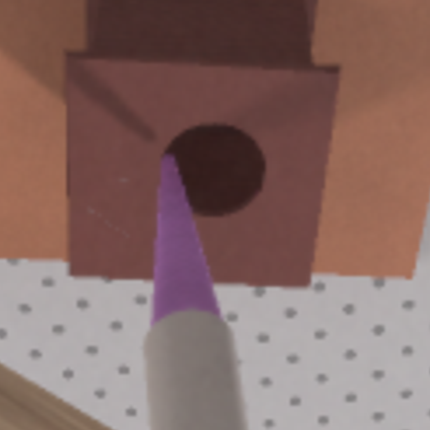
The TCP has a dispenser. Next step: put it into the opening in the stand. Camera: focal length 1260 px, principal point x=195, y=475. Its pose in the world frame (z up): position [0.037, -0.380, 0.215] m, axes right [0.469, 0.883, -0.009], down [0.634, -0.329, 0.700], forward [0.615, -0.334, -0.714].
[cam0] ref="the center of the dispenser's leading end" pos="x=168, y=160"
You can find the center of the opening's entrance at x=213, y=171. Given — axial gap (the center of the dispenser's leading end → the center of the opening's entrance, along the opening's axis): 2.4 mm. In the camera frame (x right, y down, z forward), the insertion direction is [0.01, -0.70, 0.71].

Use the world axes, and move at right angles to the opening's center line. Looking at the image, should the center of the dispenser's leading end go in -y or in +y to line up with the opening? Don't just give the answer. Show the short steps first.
Move right ≈ 6.7 mm, along [0.49, 0.87, 0.00]
Move away from the camera ≈ 3.0 mm, along [0.87, -0.49, 0.00]
y: 6.7 × 0.87 + 3.0 × -0.49 = 4.4 mm
Answer: +y

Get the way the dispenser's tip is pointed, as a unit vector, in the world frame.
[-0.08, -0.06, -1.00]

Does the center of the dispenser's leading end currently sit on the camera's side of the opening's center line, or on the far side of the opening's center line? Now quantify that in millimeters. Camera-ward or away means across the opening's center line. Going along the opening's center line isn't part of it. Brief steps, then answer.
Tip at x=168, y=160, opening at x=213, y=171
Gap along the axis ≈ 2.4 mm
Pushed straight in, it lands at x=168, y=152
Its miss has a component of 17.9 px towards the camera
Scale that way ≈ 5.94 px/mm
Offset = 17.9 / 5.94 = 3.0 mm
Answer: camera's side, 3.0 mm

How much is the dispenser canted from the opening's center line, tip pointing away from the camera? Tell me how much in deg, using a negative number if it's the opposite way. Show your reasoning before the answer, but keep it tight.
If it were straight, the dispenser would be seen about 30° from end-on
It's seen about 33° from end-on
Its tail end leans 33 - 30 = 3° away from the camera, so its tip points towards the camera
Answer: -3

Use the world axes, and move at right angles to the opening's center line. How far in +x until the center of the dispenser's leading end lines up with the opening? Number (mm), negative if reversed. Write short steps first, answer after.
Move right ≈ 6.7 mm, along [0.49, 0.87, 0.00]
Move away from the camera ≈ 3.0 mm, along [0.87, -0.49, 0.00]
x: 6.7 × 0.49 + 3.0 × 0.87 = 5.9 mm
Answer: 5.9

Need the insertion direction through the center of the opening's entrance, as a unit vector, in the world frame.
[0.00, 0.00, -1.00]

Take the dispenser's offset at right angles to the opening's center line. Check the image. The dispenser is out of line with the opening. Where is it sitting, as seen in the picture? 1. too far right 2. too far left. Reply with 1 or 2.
2

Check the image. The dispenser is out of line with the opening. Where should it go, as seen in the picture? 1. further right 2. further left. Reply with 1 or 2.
1

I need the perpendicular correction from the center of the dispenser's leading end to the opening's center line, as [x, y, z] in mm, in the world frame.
[5.9, 4.4, 0.0]

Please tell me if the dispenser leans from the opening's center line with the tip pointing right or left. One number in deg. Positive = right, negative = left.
-5

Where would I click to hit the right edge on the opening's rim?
x=266, y=172

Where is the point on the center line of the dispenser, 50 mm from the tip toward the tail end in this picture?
x=194, y=392

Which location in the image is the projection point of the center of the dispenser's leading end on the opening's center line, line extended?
x=213, y=179
